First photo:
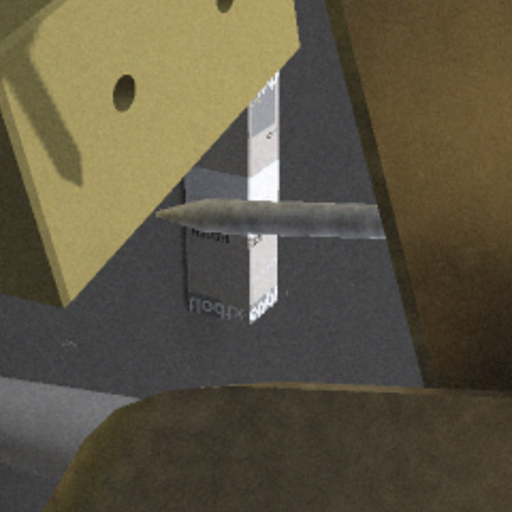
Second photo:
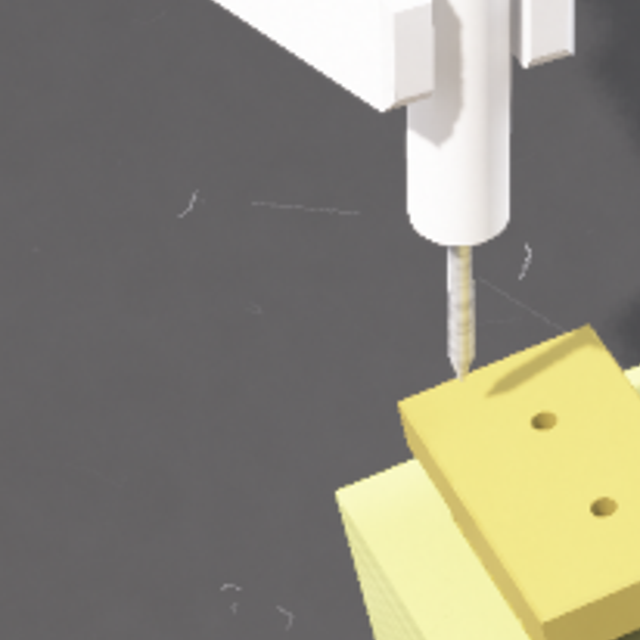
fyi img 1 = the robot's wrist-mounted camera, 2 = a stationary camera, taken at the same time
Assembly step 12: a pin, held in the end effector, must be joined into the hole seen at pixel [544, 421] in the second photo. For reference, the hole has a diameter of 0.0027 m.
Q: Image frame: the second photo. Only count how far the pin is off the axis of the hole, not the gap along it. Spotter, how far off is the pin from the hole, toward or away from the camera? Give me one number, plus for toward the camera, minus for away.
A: -3.6 mm
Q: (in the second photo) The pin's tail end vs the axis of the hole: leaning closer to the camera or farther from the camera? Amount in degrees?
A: Closer, 6 degrees
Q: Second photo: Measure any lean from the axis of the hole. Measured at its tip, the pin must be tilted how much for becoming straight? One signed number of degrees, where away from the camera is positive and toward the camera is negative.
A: -6°
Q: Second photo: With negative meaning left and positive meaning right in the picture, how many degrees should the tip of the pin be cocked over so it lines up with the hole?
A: 9°
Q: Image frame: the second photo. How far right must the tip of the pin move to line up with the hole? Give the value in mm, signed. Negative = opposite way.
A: 7.0
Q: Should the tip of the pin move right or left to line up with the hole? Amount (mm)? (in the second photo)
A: Right, 7.0 mm
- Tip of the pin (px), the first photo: [157, 213]
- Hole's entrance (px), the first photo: [124, 93]
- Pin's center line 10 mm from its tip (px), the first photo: [294, 218]
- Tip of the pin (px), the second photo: [461, 380]
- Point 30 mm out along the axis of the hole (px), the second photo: [493, 189]
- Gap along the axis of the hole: 4.4 mm
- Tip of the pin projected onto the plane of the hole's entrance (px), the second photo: [469, 412]
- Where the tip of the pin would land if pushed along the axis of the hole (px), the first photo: [99, 200]
